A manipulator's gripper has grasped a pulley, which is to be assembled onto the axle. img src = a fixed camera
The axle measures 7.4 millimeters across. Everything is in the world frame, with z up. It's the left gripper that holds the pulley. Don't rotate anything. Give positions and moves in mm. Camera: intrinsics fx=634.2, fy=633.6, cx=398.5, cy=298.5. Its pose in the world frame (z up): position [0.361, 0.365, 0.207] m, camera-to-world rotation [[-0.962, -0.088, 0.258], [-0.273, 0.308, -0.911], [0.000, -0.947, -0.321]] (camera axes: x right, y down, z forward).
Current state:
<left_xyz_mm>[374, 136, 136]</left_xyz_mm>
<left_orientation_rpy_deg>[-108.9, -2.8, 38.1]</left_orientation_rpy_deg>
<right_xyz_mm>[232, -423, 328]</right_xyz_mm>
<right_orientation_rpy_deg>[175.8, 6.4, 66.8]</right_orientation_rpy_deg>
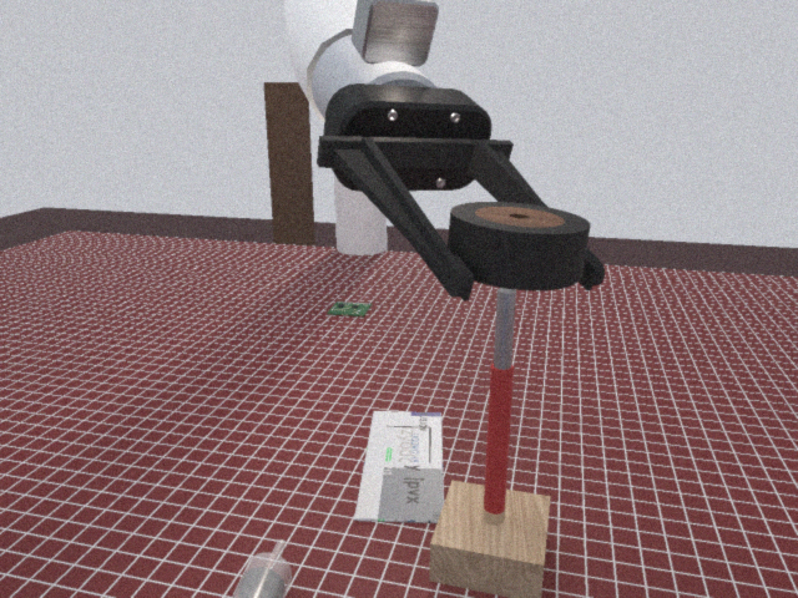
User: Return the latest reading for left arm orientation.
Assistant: [-108.9, -2.8, 38.1]
